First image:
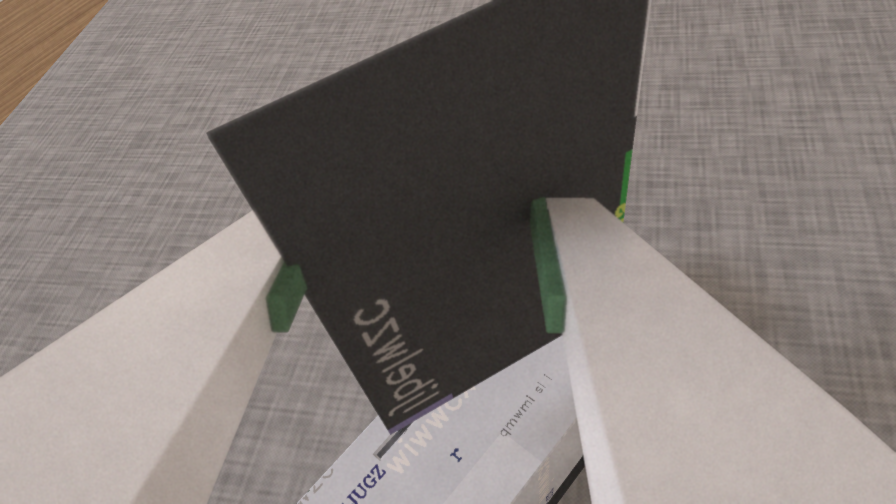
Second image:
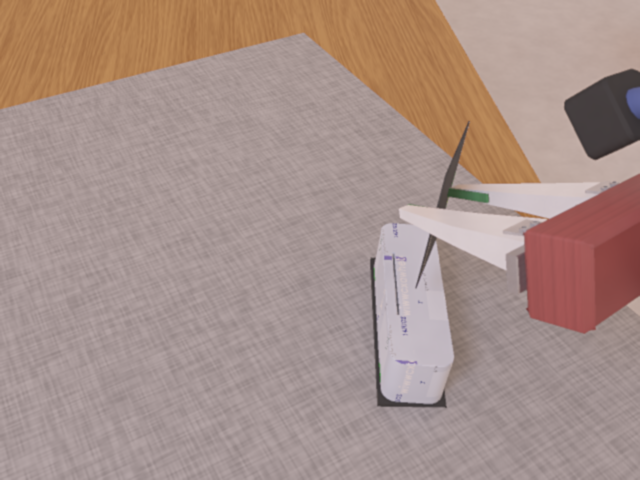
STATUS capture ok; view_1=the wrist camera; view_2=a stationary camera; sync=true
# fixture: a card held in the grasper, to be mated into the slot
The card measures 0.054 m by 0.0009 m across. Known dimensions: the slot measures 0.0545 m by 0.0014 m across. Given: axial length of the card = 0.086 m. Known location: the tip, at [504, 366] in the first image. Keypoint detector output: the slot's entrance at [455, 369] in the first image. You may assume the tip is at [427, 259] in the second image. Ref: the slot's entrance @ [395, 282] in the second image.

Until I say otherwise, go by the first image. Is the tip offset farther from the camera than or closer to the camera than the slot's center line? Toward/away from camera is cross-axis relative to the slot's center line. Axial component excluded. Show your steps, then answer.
The first image: tip at [504, 366], slot at [455, 369]
The second image: tip at [427, 259], slot at [395, 282]
Let g be the gap along the axis, d the offset away from the first image's camera, and s the offset to the right in the first image
s ≈ 10.9 mm
In the first image it looks -2.0 mm out along the axis: 0.44 g + 0.89 d - 0.07 s = -2.0
In the second image it looks 18.0 mm out along the axis: 0.71 g + 0.33 d + 0.62 s = 18.0
Solving: g = 21.4 mm, d = -12.0 mm
Answer: Closer
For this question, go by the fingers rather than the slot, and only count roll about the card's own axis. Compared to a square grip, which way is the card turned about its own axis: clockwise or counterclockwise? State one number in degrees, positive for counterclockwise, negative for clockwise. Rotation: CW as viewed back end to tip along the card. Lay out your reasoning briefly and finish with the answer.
Across its tip, its midline runs from [395, 429] to [606, 308]
Square in the fingers, that would run from [383, 371] to [630, 362]
So it's rolled about 30° counterclockwise
Answer: 30
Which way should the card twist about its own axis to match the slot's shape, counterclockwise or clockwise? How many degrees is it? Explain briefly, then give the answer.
Across its tip, its midline runs from [395, 429] to [606, 308]
Matched to the slot, that would run from [422, 463] to [576, 282]
So it's rolled about 20° clockwise
Answer: 20° counterclockwise
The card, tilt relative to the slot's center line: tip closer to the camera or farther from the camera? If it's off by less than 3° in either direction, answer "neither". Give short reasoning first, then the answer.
If it were straight, the card would be seen about 26° from end-on
It's seen about 25° from end-on
Its back end leans 26 - 25 = 1° closer to the camera, so its tip points farther from the camera
Answer: neither
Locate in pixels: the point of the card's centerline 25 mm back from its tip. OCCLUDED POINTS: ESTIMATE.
[494, 308]
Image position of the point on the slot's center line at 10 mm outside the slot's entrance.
[450, 350]
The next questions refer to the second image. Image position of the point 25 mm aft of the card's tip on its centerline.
[435, 229]
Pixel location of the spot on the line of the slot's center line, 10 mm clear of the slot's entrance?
[398, 271]
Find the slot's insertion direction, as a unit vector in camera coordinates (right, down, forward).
[-0.09, 0.74, 0.67]
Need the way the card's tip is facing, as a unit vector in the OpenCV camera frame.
[-0.09, 0.72, 0.69]
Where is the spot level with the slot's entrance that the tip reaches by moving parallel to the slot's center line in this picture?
[421, 283]
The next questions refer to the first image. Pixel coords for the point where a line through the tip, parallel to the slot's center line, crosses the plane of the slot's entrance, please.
[509, 407]
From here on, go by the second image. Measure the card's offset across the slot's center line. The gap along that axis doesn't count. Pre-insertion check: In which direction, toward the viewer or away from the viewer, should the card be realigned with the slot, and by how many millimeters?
Toward the viewer, 4.4 mm
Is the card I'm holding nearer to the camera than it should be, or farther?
It's farther than it should be.
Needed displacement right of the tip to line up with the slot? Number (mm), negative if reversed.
-15.7
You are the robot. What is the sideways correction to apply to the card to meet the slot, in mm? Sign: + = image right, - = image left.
-15.7 mm
